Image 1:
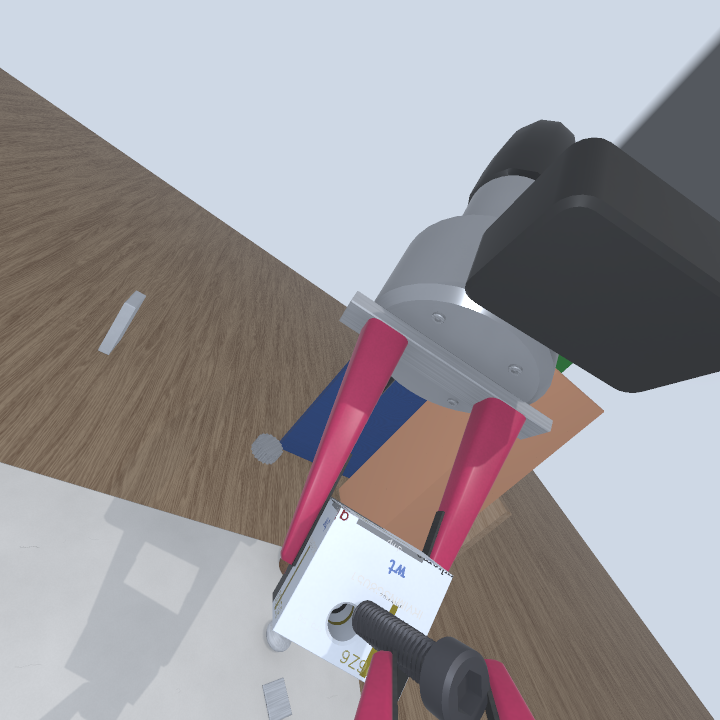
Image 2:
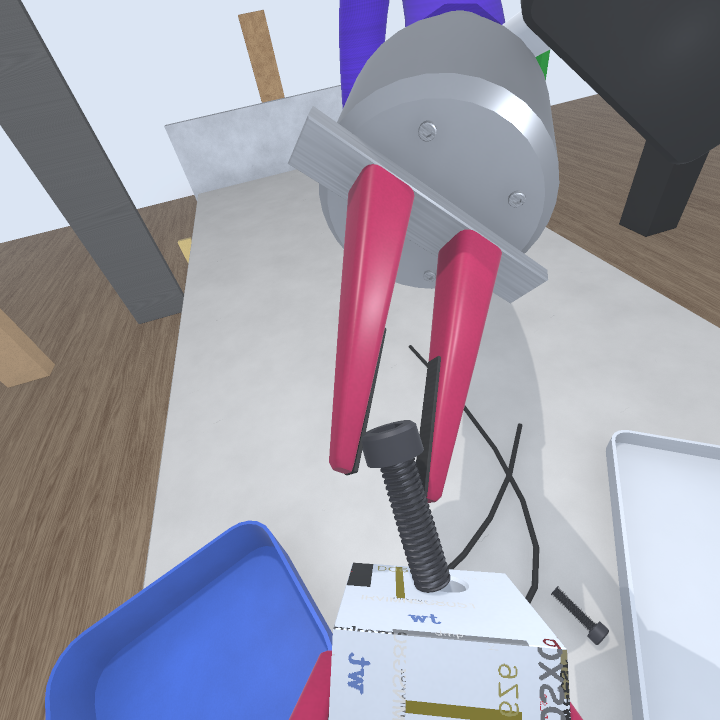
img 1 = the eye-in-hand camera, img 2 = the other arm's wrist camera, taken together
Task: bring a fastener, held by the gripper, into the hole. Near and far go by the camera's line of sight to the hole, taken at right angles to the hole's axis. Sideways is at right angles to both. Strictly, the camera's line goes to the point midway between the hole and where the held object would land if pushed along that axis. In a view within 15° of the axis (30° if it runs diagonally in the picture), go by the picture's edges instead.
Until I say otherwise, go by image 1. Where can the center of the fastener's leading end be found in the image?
(364, 617)
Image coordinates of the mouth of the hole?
(344, 623)
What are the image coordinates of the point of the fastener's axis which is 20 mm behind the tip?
(419, 656)
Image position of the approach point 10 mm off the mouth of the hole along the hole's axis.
(352, 644)
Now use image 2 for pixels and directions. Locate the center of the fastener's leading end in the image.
(432, 581)
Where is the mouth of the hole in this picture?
(445, 583)
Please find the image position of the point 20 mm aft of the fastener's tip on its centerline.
(404, 488)
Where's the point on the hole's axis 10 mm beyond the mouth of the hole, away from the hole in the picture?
(445, 533)
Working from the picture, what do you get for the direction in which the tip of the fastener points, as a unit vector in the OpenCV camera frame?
[0.29, 0.96, -0.03]
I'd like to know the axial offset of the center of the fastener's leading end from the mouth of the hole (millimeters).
1.4
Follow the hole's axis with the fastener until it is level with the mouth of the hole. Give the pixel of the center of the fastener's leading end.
(432, 589)
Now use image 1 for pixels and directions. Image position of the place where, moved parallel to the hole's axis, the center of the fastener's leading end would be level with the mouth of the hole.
(363, 614)
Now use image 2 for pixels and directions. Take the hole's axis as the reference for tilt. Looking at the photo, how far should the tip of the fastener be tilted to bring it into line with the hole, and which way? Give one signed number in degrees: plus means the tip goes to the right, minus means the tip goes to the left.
-16.9°
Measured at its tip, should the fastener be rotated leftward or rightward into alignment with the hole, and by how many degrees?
Leftward, 16.9°
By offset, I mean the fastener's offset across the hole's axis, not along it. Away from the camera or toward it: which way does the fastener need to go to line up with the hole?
away
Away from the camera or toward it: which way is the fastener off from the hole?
toward
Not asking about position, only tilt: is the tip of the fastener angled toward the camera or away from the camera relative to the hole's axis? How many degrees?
12.7° away
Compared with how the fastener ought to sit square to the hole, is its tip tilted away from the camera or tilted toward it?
Away from the camera
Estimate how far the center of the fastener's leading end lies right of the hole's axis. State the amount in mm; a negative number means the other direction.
-2.7
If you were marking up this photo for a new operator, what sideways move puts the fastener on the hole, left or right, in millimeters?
Right, 2.7 mm
